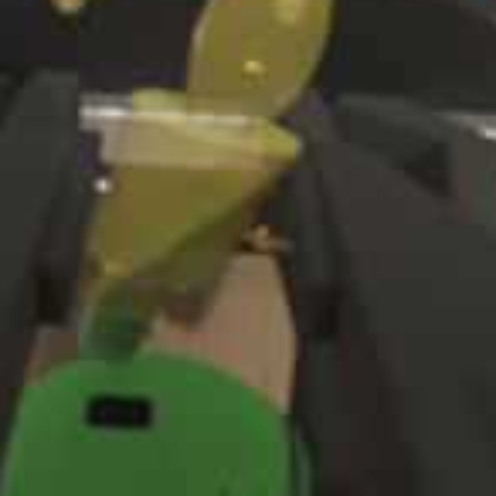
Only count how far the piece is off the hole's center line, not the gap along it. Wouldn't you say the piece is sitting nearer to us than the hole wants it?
No

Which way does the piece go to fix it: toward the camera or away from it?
Toward the camera, 5 mm.

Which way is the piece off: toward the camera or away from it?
Away from the camera, 5 mm.

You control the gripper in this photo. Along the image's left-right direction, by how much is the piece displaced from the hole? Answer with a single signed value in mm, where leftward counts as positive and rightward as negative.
+1 mm

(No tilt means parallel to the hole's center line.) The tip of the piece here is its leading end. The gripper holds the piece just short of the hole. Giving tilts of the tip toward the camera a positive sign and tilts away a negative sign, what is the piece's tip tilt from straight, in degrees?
-24°

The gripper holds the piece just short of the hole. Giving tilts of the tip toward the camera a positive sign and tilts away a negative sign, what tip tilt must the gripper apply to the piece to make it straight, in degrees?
+24°

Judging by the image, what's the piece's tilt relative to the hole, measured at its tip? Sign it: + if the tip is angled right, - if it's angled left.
-14°

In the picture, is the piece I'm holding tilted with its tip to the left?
Yes
